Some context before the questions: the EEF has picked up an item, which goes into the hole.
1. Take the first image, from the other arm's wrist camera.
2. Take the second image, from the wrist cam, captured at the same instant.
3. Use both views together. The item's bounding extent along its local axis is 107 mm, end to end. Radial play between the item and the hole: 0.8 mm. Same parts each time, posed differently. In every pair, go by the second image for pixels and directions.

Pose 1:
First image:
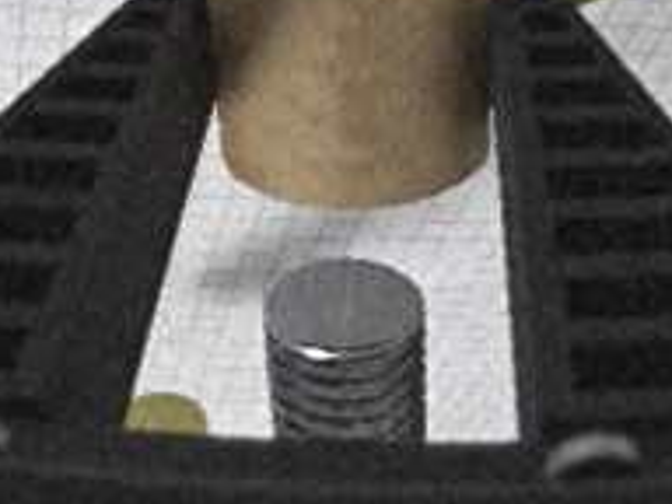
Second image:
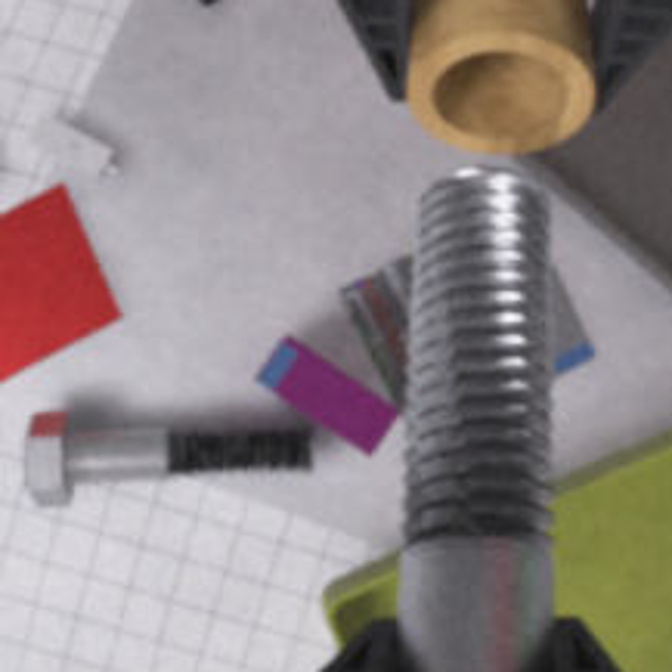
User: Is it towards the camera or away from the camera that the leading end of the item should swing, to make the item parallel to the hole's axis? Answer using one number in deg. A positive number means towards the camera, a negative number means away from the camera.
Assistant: -0.6
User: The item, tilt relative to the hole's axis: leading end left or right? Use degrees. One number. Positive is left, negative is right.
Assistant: -0.2
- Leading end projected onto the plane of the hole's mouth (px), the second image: (486, 97)
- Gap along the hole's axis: 21.6 mm

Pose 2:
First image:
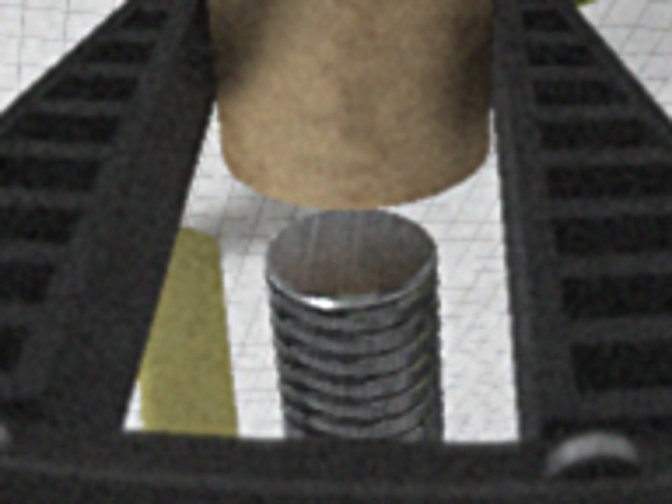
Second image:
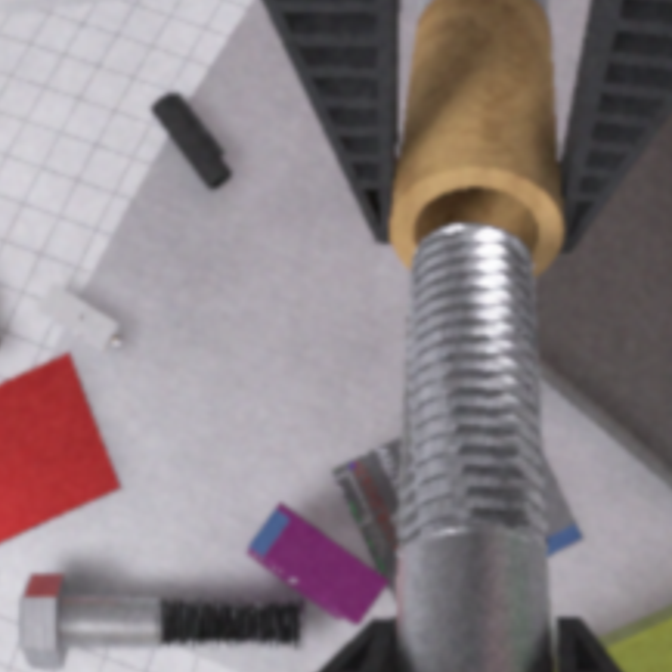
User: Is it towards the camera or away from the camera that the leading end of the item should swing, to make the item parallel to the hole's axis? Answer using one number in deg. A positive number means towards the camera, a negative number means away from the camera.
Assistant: 0.0
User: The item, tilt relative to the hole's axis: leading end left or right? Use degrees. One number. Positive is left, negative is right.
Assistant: +1.4
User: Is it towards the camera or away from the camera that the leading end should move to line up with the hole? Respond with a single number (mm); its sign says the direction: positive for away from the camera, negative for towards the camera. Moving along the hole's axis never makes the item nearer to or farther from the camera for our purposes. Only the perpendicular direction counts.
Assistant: +3.7
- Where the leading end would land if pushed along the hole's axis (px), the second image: (473, 217)
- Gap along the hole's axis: 11.7 mm

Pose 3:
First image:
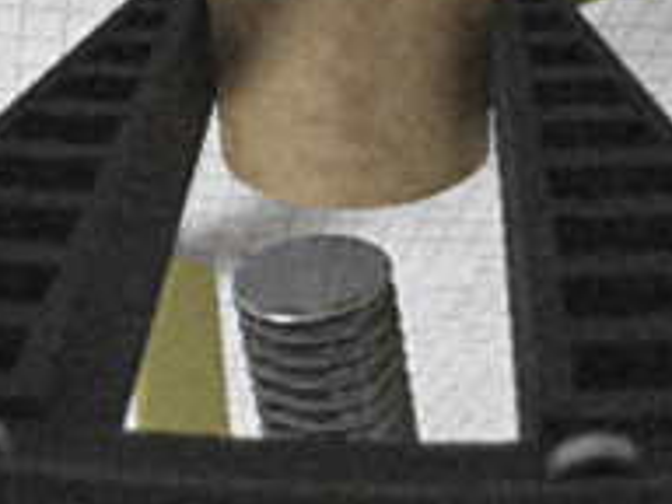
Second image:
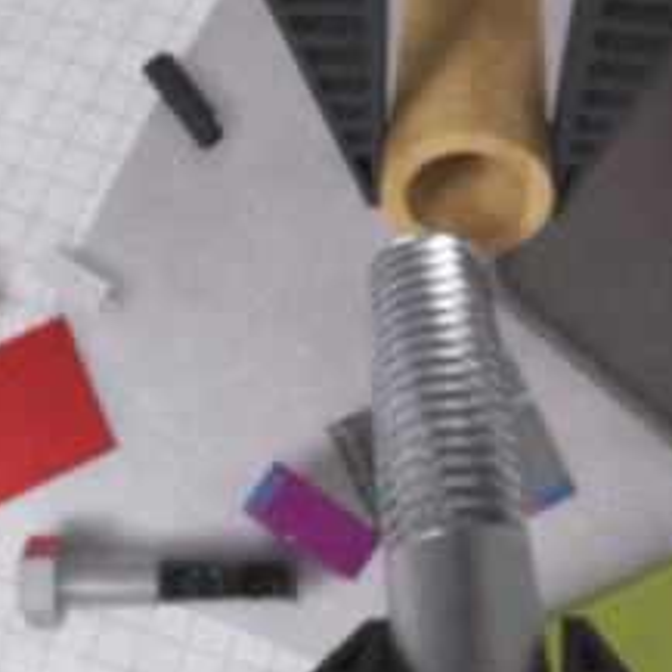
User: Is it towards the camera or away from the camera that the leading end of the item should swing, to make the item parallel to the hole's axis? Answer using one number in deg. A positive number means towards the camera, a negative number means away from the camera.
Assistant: +4.6
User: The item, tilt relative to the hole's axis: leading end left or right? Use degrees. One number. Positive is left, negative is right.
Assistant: +6.3
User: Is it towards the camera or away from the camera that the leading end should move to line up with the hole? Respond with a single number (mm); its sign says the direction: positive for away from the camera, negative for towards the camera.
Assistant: -0.8
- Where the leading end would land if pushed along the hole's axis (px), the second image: (431, 200)
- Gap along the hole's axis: 17.7 mm

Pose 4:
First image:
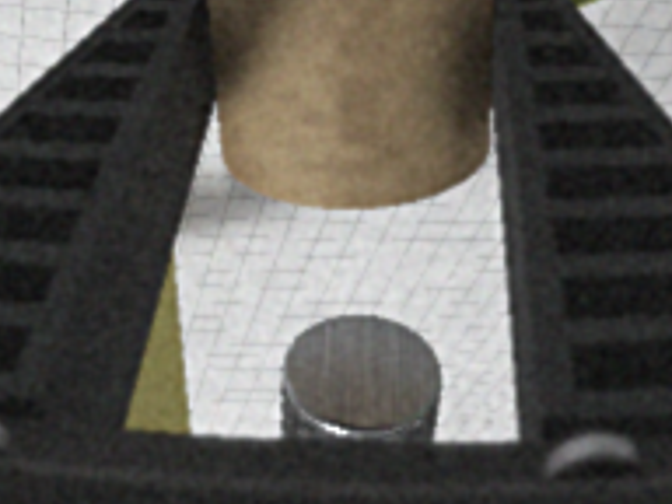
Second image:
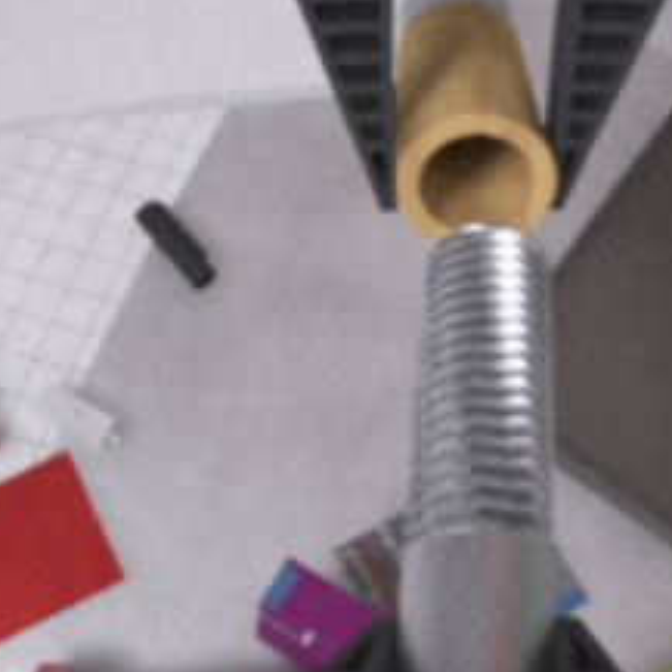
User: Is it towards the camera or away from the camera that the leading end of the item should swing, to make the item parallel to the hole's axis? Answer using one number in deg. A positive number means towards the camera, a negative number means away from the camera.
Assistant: -9.7
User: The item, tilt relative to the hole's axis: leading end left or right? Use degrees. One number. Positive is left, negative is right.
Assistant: -6.5
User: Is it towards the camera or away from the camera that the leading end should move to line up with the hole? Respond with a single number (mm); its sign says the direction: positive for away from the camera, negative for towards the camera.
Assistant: +1.8
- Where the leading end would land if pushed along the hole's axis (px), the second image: (475, 175)
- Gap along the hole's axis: 30.3 mm
